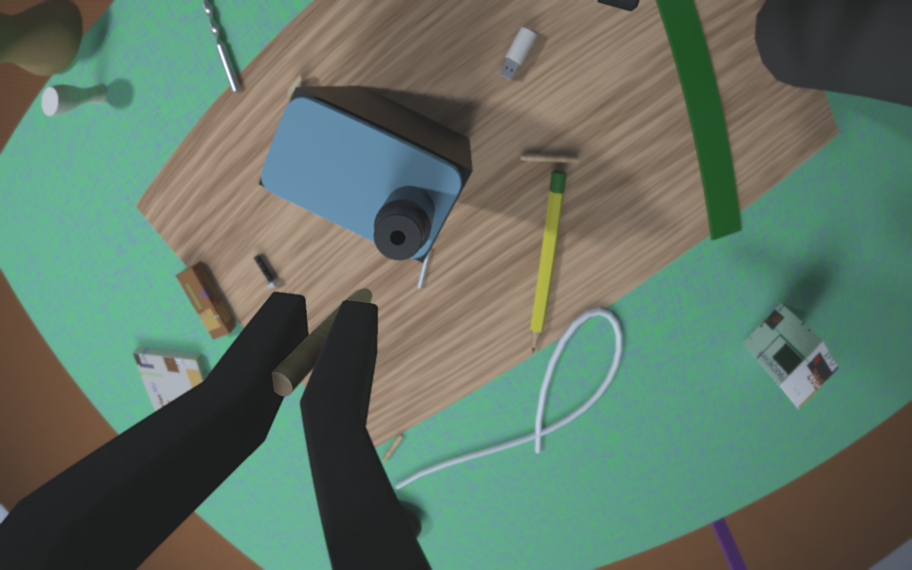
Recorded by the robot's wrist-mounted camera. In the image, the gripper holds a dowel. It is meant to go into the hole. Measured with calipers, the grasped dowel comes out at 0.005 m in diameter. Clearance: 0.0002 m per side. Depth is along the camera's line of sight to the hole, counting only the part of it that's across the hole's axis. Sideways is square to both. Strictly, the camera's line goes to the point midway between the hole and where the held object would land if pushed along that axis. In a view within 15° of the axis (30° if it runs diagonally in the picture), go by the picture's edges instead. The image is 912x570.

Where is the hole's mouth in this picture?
(397, 237)
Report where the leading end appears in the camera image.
(365, 294)
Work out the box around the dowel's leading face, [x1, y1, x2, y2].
[359, 288, 372, 301]
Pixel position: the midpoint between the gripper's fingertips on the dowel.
(324, 324)
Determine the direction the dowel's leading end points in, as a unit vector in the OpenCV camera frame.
[0.21, -0.37, 0.90]
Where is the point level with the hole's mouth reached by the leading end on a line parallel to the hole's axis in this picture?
(392, 235)
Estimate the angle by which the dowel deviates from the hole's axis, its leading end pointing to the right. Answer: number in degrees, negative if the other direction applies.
11
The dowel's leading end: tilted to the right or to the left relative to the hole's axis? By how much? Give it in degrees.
right, 11°
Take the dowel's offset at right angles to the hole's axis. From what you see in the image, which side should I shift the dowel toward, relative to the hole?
The right
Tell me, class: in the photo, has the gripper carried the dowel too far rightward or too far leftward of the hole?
It has carried it too far leftward.
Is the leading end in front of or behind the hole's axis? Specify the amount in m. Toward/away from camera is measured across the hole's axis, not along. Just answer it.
in front, 0.0003 m
